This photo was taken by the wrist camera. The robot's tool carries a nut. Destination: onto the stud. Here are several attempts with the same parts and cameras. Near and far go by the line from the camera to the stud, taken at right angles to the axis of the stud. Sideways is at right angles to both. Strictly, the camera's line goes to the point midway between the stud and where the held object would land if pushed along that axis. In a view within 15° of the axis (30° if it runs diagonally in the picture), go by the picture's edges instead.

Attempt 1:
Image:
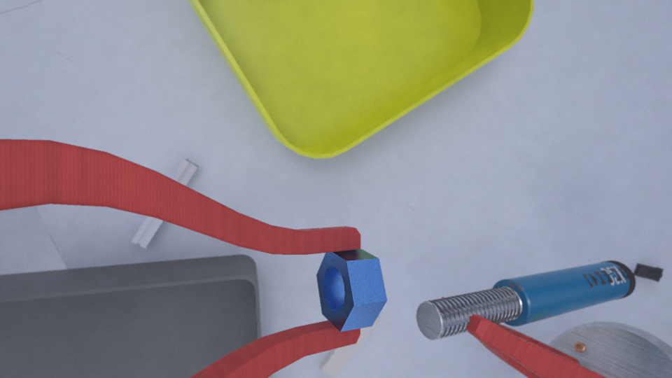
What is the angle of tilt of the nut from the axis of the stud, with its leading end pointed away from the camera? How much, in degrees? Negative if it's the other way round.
-2
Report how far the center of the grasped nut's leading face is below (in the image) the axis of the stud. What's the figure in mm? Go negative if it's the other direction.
-13.1
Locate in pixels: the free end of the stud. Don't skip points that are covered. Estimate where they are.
(428, 320)
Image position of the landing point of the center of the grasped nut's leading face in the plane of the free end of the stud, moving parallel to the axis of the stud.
(425, 276)

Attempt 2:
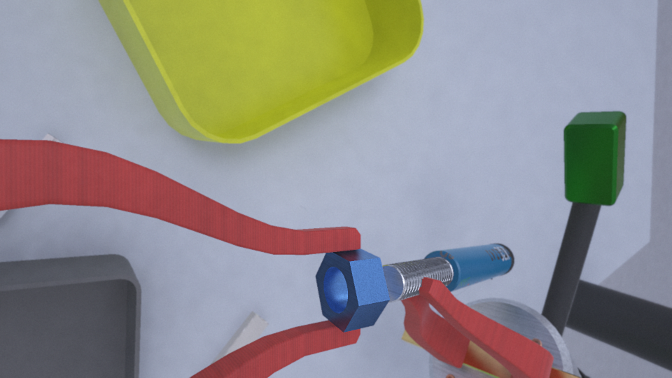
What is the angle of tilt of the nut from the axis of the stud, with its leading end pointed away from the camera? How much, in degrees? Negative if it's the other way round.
-20
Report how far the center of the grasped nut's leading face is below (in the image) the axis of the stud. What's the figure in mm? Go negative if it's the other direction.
-1.0
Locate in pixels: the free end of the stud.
(388, 283)
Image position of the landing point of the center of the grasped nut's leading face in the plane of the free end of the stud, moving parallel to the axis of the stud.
(391, 279)

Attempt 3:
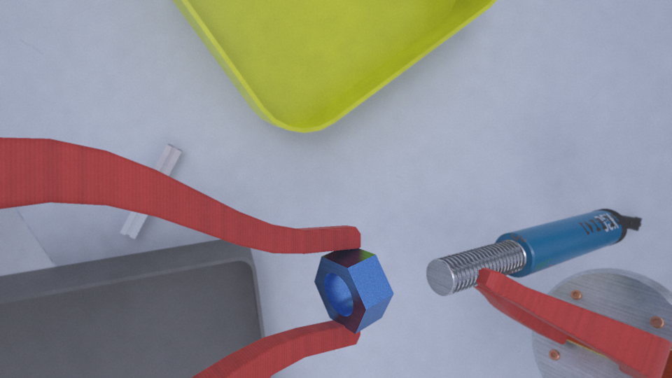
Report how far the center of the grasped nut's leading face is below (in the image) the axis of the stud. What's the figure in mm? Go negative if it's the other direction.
-5.2
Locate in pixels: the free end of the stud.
(439, 277)
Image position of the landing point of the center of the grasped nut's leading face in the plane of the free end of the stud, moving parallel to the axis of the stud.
(429, 262)

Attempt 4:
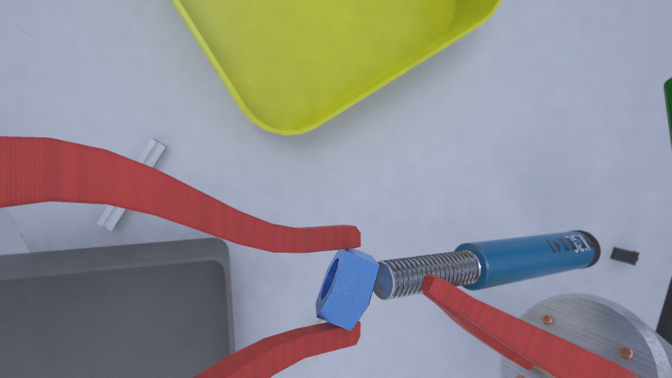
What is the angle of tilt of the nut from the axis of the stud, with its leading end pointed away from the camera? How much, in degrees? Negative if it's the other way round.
-19
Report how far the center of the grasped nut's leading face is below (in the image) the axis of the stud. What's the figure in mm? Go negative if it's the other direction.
+2.4
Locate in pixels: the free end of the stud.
(380, 280)
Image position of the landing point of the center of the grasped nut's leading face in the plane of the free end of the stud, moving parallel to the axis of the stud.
(387, 288)

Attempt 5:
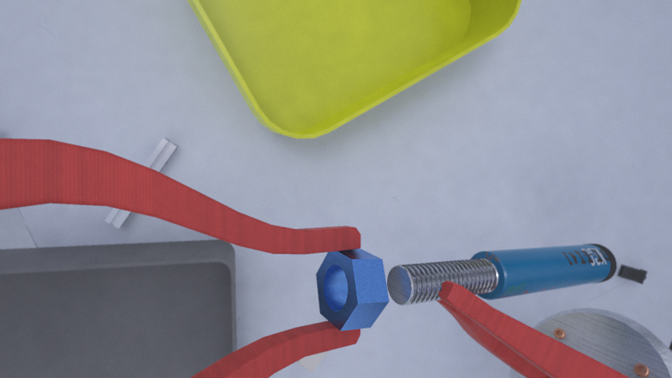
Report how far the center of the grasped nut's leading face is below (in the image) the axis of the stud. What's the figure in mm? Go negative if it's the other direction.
-0.7
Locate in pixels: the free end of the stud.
(398, 285)
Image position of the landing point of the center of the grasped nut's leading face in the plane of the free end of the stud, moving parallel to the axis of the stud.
(394, 283)

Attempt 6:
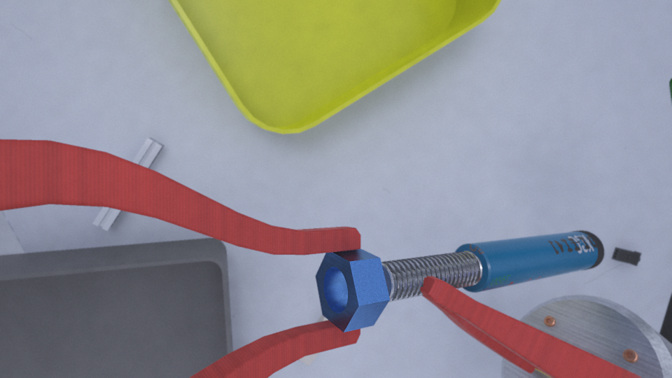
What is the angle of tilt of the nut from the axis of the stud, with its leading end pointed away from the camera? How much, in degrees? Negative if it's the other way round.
0
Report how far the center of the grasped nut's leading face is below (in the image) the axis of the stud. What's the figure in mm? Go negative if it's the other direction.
0.0
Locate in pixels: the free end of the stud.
(379, 282)
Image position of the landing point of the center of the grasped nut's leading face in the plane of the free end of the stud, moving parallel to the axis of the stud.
(379, 282)

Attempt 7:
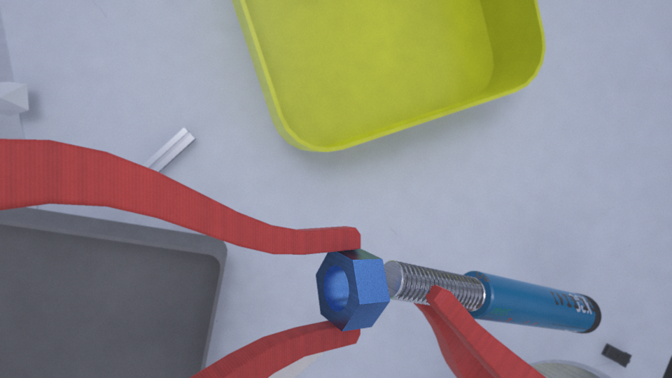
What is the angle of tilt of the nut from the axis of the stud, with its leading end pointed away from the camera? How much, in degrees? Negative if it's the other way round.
0
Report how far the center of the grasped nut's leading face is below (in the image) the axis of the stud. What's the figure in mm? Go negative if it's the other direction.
+3.0
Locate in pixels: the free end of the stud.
(389, 279)
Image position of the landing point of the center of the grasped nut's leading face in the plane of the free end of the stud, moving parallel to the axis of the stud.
(392, 290)

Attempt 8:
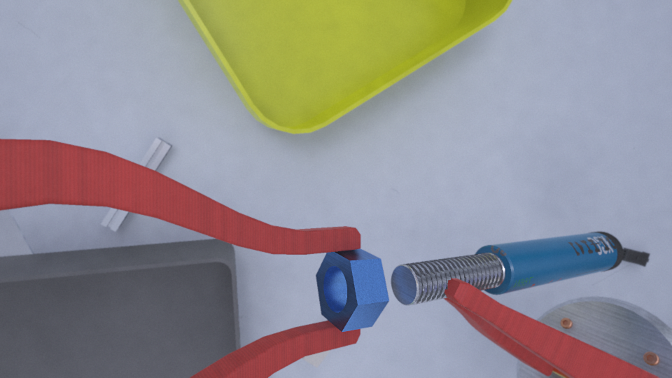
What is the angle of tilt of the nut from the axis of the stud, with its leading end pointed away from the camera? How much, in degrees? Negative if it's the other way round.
0
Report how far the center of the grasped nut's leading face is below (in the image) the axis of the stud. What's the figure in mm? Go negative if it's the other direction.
-1.5
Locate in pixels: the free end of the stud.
(403, 285)
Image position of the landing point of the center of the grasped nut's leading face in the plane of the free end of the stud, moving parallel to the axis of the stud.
(391, 281)
